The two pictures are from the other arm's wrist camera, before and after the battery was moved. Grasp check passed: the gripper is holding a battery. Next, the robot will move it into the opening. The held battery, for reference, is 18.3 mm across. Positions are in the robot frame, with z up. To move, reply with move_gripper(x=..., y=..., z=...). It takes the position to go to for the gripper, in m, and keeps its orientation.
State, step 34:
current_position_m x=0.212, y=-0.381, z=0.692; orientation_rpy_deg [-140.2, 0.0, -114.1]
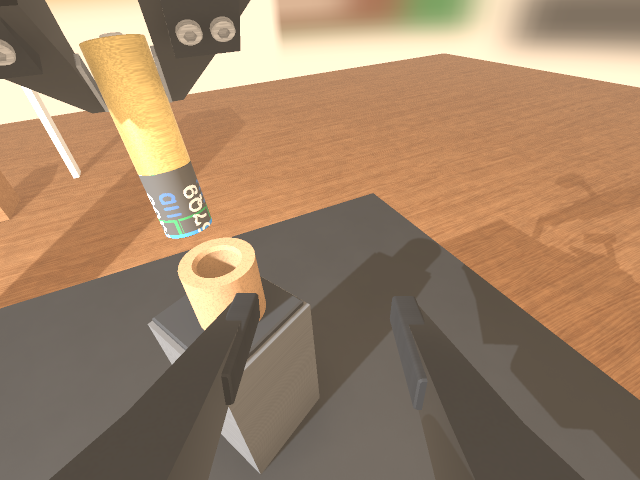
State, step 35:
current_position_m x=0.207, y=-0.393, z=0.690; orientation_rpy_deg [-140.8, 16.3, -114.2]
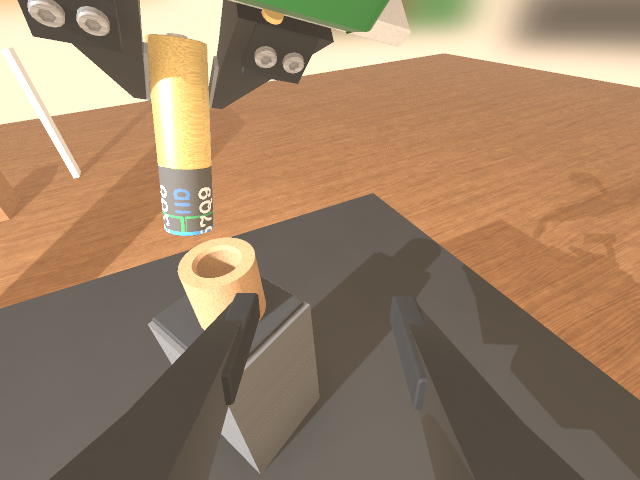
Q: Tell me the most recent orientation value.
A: [-140.8, 16.3, -114.2]
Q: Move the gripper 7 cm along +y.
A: move_gripper(x=0.207, y=-0.323, z=0.690)
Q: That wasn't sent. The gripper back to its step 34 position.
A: move_gripper(x=0.212, y=-0.381, z=0.692)
